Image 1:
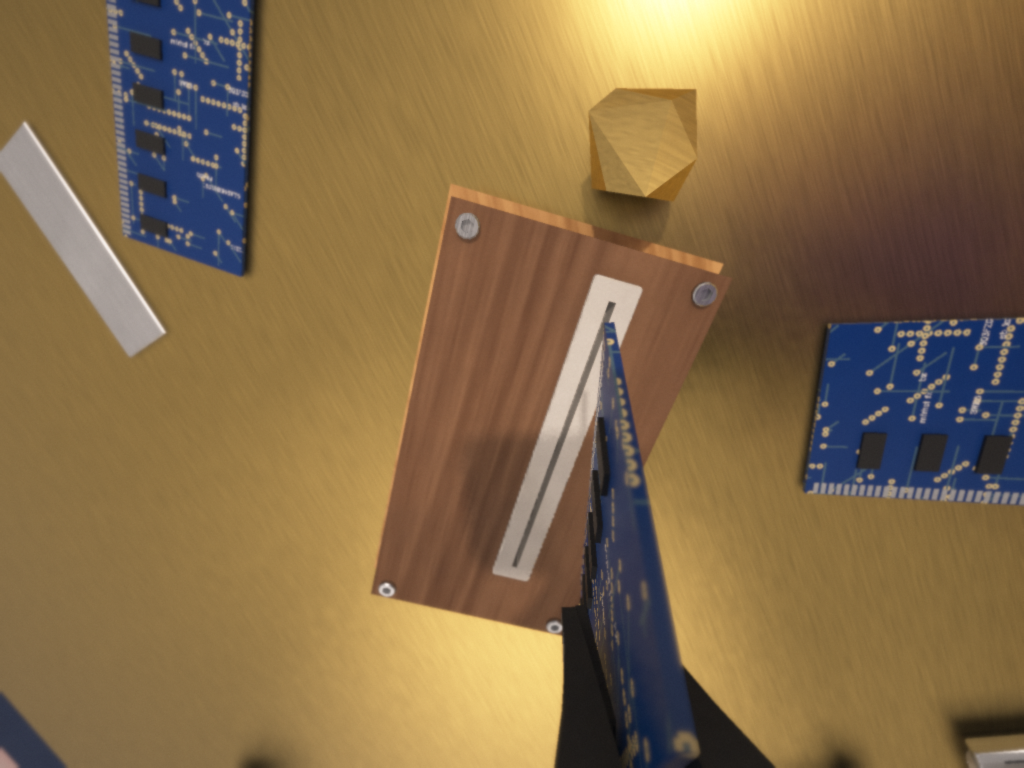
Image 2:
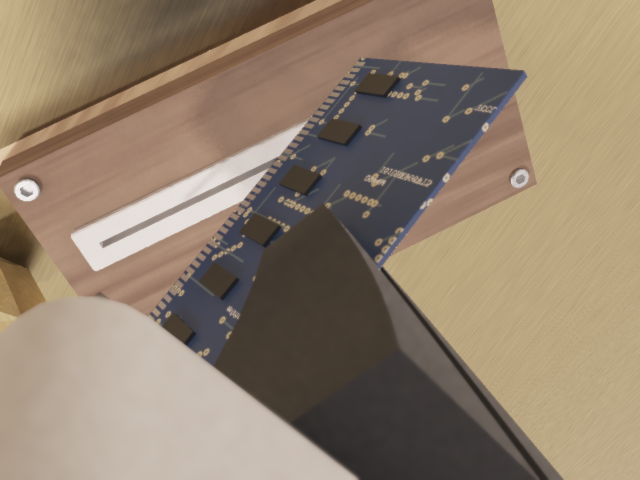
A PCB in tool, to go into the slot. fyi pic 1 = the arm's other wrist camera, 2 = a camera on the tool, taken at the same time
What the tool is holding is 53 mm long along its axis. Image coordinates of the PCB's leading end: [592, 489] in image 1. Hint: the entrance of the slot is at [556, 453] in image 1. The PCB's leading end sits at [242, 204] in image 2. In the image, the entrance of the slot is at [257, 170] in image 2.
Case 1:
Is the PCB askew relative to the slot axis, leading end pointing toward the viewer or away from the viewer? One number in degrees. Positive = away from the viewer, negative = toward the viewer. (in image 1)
-17

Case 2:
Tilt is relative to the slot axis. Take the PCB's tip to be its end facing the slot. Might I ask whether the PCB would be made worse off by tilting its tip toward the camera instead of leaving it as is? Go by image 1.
Yes

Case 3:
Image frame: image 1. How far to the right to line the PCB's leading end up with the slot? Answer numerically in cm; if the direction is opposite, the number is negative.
-0.71

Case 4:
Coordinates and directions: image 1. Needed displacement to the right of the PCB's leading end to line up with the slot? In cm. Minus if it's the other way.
-0.71

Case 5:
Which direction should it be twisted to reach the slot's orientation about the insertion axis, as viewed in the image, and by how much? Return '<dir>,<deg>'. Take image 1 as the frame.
clockwise,18

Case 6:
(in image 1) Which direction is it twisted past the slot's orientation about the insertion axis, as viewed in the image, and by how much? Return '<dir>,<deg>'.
counterclockwise,18

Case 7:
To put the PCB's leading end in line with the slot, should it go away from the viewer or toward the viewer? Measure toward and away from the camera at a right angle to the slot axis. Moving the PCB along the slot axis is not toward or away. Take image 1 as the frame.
away

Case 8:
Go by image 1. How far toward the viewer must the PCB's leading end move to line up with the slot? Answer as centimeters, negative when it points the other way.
-0.40

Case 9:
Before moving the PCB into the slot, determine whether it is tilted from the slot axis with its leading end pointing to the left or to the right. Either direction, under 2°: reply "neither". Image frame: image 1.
right

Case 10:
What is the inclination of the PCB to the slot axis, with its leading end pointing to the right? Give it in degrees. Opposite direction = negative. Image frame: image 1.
8
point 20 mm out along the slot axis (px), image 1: [563, 495]
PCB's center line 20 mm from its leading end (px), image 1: [598, 575]
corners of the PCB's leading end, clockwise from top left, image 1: [603, 333], [612, 333], [586, 575], [580, 575]
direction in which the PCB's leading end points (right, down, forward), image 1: [0.09, -0.65, 0.76]
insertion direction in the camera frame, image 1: [0.03, -0.37, 0.93]
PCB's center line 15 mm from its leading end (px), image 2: [272, 219]
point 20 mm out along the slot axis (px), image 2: [272, 198]
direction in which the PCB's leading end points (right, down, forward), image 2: [-0.52, -0.26, 0.81]
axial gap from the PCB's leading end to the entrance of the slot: 2.48 cm
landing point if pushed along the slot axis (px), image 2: [227, 167]
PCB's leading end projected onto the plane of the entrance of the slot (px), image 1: [578, 436]

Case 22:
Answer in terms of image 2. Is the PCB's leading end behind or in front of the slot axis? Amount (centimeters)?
0.41 cm in front
